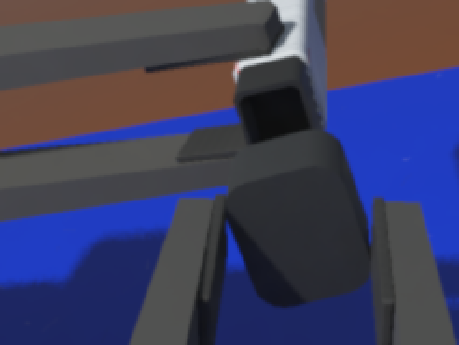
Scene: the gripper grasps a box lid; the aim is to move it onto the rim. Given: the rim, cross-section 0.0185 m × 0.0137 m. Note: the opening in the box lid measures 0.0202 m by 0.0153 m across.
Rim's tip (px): [278, 128]
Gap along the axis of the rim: 22 mm
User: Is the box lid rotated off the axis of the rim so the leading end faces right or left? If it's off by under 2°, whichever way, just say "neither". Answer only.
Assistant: neither
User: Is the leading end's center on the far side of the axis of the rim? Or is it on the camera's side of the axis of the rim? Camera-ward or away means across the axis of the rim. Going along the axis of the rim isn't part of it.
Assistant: Far side
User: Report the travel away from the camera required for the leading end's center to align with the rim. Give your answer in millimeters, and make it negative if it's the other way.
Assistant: -2
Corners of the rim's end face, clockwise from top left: [230, 94], [300, 77], [325, 161], [257, 176]
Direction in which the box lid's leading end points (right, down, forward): [0.01, -0.40, 0.91]
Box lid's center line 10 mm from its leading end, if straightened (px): [299, 229]
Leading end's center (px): [300, 197]
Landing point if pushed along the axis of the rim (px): [302, 137]
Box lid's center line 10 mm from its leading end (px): [299, 229]
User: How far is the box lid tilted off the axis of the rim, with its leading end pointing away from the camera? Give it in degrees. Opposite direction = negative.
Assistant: 0
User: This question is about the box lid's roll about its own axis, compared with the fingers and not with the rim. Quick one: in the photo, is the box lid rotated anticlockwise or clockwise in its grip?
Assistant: It's rotated anticlockwise in its grip.
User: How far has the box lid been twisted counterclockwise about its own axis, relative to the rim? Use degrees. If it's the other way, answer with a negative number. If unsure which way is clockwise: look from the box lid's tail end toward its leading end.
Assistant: +2
